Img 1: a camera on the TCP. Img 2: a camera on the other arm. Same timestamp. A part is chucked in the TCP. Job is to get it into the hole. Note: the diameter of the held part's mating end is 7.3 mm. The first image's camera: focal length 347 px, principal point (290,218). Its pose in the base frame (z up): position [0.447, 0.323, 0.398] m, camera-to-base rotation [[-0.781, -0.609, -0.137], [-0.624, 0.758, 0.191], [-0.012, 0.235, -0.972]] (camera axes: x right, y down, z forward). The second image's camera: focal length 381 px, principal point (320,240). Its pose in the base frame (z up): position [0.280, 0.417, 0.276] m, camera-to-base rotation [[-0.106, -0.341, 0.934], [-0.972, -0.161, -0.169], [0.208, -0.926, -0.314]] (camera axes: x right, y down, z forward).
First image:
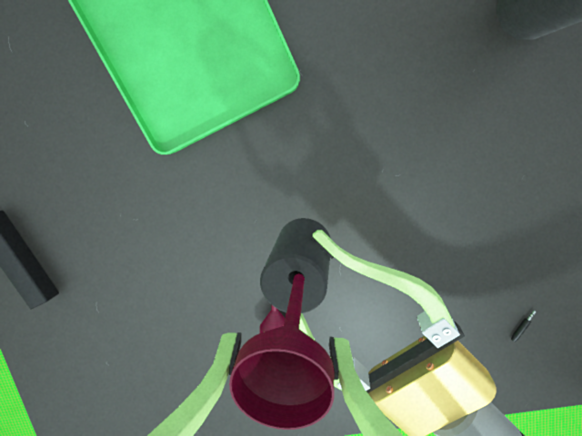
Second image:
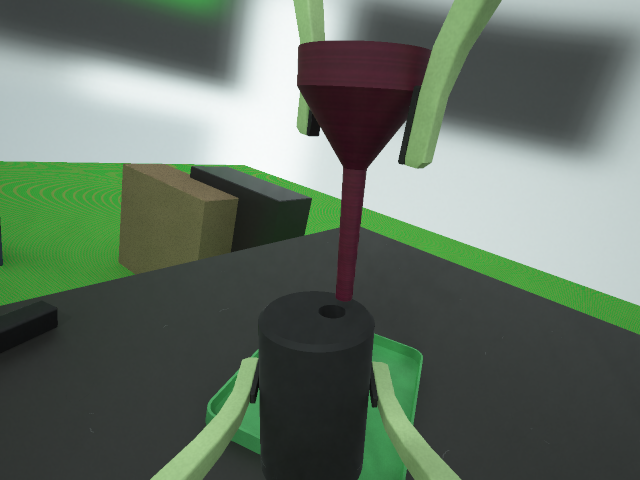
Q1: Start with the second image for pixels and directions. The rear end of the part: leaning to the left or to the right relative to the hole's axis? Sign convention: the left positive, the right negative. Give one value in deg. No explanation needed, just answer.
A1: -1
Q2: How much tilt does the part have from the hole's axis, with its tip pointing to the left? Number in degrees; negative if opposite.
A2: 1
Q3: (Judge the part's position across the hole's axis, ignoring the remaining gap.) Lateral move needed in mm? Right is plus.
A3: -3.8 mm
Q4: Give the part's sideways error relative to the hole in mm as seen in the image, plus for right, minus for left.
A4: +3.8 mm
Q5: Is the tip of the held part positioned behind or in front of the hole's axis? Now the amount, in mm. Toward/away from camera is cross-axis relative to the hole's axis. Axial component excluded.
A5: 0.7 mm behind
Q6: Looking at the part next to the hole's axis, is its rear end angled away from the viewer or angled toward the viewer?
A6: toward
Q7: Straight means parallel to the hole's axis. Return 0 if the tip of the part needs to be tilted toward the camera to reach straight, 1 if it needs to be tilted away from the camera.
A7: 0
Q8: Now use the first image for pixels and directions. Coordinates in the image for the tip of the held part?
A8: (299,278)
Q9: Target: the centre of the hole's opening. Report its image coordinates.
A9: (296,278)
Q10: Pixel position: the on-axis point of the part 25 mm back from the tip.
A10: (295,304)
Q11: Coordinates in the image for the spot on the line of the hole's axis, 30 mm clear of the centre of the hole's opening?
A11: (288,308)
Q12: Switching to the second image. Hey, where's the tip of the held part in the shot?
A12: (343,297)
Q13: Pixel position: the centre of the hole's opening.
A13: (332,311)
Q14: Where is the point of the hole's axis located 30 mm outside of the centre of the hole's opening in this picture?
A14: (336,229)
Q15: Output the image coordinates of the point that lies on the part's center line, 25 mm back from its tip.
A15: (349,229)
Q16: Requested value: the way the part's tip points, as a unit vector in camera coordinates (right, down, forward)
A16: [-0.05, 0.94, 0.34]
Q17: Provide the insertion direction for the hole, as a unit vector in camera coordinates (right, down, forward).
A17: [-0.03, 0.95, 0.31]
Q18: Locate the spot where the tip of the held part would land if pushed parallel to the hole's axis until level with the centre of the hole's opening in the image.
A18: (343,311)
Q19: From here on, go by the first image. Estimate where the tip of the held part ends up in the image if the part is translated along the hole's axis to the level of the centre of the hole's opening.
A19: (300,273)
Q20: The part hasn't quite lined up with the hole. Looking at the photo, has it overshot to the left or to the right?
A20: It has overshot to the right.
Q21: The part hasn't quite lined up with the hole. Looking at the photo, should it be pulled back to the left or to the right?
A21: It should be pulled back to the left.
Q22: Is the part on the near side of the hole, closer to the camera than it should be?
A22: Yes
